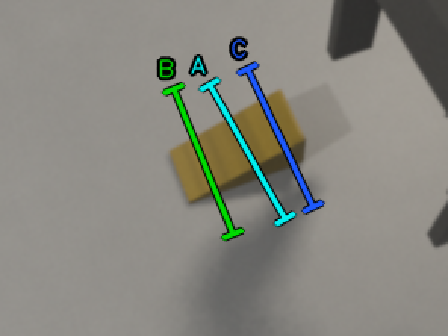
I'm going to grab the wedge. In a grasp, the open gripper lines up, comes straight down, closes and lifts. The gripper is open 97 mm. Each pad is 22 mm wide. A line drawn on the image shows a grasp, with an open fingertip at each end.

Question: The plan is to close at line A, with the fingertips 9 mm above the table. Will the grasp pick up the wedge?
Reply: Yes.
